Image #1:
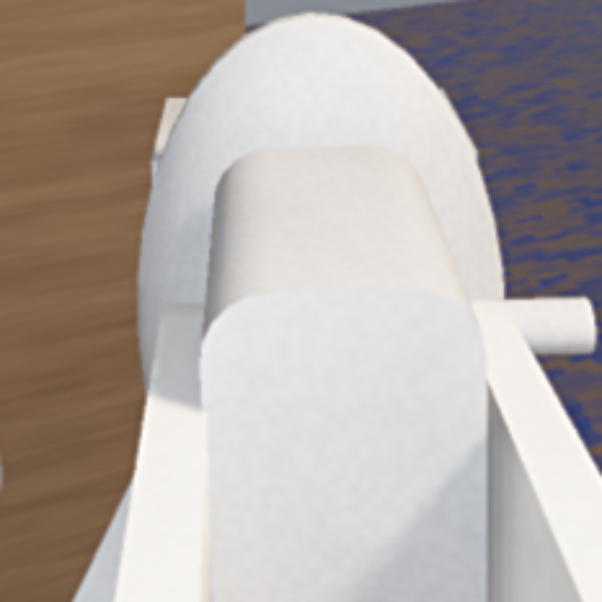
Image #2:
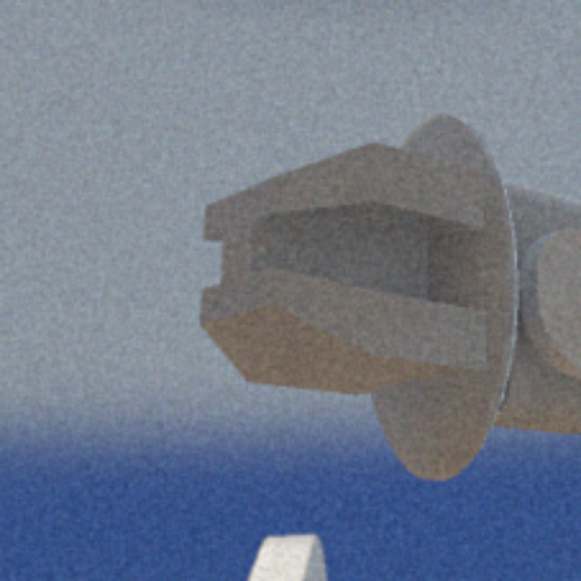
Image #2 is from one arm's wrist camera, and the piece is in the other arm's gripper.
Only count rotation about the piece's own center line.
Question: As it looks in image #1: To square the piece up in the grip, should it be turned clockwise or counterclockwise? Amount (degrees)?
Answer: Clockwise, 2 degrees
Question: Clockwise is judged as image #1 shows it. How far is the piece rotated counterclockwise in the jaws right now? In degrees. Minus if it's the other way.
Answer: 2
